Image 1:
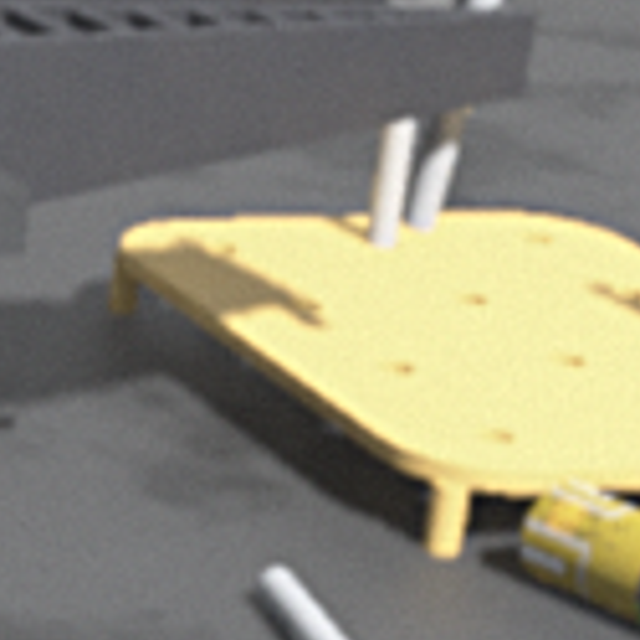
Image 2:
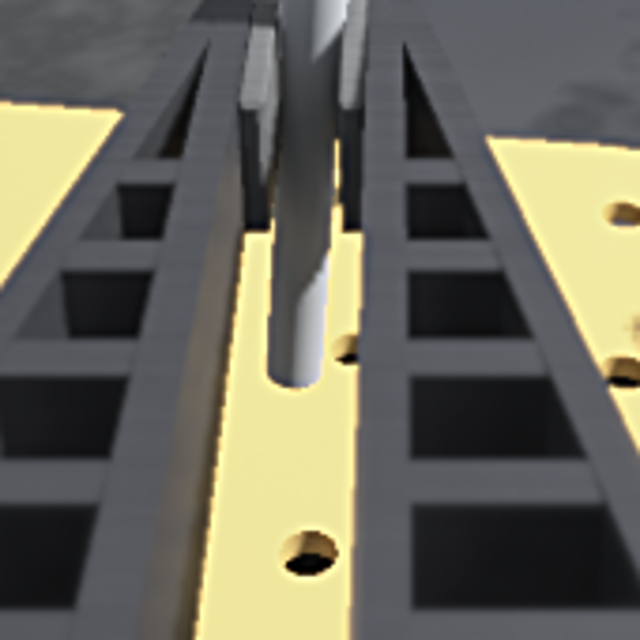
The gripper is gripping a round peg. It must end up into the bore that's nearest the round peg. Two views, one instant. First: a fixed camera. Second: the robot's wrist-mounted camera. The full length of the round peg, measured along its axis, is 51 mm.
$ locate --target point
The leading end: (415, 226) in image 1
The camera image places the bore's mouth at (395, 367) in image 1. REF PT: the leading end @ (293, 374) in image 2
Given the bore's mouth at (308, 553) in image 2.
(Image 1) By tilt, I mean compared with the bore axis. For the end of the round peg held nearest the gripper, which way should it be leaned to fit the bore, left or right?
left
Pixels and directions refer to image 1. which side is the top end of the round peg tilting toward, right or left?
right
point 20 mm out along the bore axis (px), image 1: (415, 243)
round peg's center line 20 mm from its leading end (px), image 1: (452, 102)
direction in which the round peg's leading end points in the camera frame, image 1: [-0.19, 0.90, 0.40]
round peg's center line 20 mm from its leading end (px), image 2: (305, 182)
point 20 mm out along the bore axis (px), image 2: (303, 396)
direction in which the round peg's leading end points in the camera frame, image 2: [-0.07, 0.92, 0.38]
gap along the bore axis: 22.4 mm
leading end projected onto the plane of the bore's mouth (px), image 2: (300, 550)
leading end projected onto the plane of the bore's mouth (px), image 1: (394, 365)
